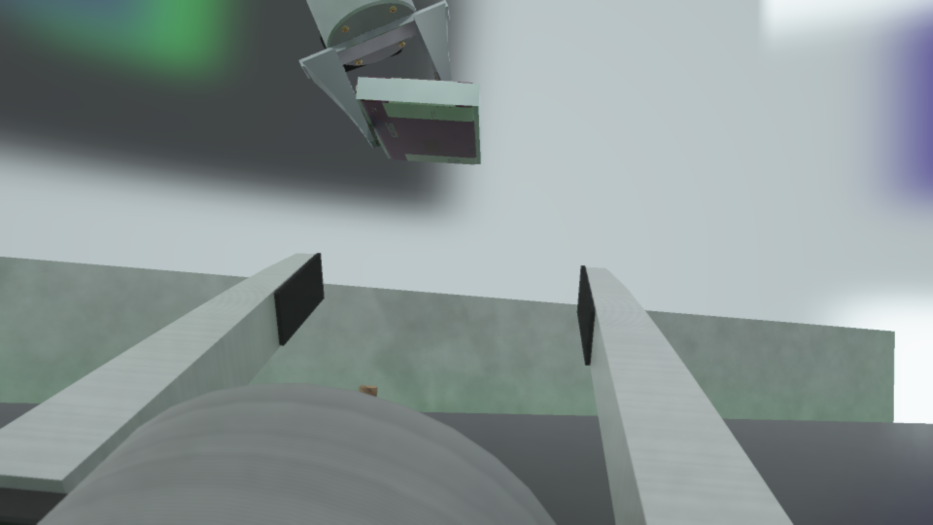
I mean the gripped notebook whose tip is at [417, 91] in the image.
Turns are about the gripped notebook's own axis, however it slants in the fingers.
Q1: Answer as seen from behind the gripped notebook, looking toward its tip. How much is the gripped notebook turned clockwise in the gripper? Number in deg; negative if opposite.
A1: -28

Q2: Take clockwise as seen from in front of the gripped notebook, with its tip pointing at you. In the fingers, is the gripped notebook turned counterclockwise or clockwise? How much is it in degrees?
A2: Clockwise, 28°

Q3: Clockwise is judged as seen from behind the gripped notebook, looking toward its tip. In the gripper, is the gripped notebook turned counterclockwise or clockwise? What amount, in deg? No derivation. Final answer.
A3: Counterclockwise, 28°

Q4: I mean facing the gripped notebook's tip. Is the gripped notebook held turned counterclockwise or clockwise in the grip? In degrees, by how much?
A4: Clockwise, 28°
